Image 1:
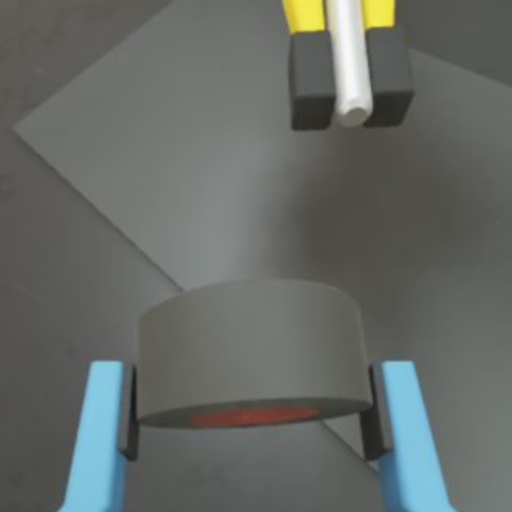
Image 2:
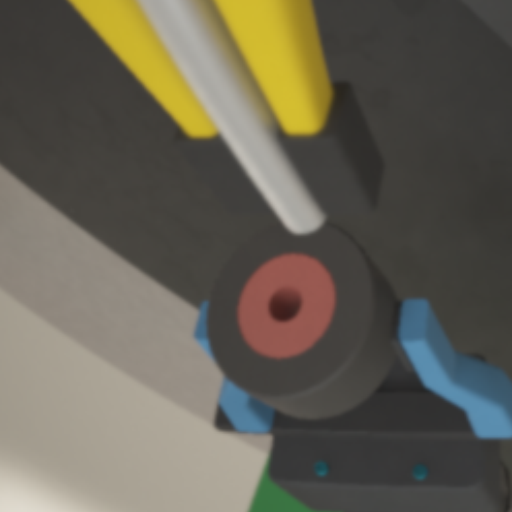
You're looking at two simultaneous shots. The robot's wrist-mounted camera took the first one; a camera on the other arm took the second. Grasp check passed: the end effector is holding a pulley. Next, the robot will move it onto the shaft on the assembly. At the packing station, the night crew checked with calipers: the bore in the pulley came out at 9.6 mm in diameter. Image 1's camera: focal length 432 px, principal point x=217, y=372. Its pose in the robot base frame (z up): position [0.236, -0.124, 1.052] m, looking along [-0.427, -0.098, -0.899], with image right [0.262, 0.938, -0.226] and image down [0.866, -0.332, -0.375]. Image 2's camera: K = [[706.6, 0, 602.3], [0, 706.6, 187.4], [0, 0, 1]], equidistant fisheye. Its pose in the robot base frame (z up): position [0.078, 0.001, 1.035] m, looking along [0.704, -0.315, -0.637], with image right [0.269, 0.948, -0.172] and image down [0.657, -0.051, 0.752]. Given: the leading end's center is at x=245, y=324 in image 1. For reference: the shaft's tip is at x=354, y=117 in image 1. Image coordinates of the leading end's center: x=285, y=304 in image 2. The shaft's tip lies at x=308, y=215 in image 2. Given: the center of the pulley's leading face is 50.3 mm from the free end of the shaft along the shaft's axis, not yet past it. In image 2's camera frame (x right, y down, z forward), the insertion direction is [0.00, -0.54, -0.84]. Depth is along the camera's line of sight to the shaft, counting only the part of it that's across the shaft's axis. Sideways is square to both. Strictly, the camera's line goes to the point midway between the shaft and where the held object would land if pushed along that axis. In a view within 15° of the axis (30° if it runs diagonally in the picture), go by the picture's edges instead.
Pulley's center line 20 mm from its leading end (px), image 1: x=252, y=414
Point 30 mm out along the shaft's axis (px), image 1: x=366, y=227
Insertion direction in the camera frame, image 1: [0.00, -0.97, 0.26]
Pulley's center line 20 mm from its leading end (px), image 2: x=317, y=331
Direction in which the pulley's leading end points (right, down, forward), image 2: [-0.05, -0.50, -0.86]
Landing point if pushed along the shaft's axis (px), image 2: x=187, y=194
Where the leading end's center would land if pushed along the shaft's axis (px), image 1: x=241, y=136

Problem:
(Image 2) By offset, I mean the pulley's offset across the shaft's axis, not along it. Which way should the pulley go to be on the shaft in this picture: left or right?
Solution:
right

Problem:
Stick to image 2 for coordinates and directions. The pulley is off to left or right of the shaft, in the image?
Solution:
Left

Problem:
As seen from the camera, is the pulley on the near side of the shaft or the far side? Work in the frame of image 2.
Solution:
far

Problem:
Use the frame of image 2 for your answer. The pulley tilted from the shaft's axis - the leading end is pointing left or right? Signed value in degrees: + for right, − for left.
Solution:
-4

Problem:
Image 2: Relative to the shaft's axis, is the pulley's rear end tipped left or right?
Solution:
Right
